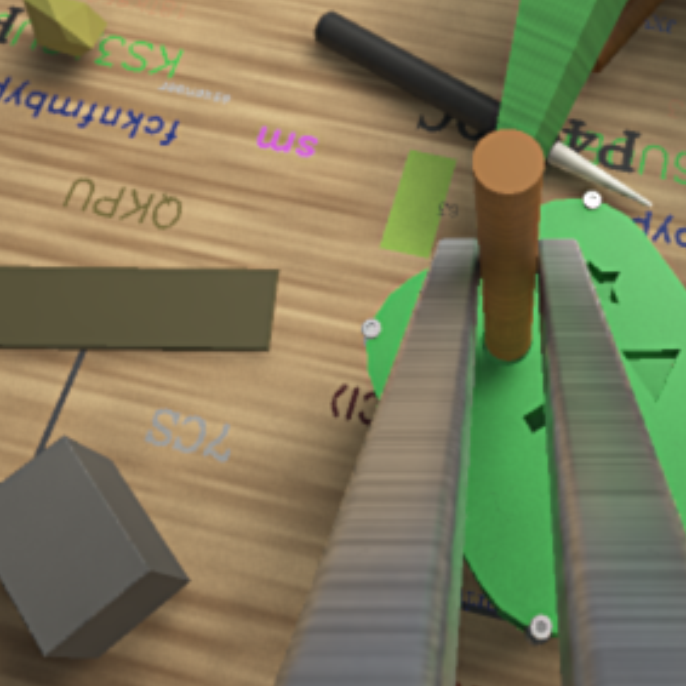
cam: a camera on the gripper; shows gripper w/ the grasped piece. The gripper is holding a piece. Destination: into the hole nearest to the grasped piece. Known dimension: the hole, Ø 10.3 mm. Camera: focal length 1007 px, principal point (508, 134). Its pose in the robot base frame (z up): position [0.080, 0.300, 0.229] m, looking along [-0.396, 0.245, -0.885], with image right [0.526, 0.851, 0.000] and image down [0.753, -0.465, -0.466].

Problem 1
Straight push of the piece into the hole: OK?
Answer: No. Move the piece 0.8 mm away from the camera. Then push it straight in.
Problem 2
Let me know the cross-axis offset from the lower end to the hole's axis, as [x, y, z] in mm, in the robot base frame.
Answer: [-0.8, 0.2, 0.0]
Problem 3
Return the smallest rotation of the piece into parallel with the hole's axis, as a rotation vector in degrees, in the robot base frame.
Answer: [0, 0, 0]
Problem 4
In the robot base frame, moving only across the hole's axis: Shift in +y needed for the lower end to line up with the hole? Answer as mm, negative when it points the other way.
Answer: 0.2
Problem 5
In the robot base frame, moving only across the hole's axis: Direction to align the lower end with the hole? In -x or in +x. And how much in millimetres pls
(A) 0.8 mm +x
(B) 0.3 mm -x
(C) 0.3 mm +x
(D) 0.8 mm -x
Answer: D
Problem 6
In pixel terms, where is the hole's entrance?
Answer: (506, 340)
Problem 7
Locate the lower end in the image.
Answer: (508, 337)
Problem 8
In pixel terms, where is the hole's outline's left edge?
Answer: (481, 340)
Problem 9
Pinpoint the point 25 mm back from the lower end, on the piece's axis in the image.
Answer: (508, 297)
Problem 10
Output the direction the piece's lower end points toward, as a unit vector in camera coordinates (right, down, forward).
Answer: [0.00, 0.47, 0.88]
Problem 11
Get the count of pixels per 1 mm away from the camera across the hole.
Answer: 4.8
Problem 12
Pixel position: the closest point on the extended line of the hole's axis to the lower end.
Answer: (506, 333)
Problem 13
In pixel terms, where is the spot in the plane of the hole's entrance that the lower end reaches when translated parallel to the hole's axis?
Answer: (508, 344)
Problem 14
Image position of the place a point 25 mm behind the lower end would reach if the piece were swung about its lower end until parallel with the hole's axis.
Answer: (508, 297)
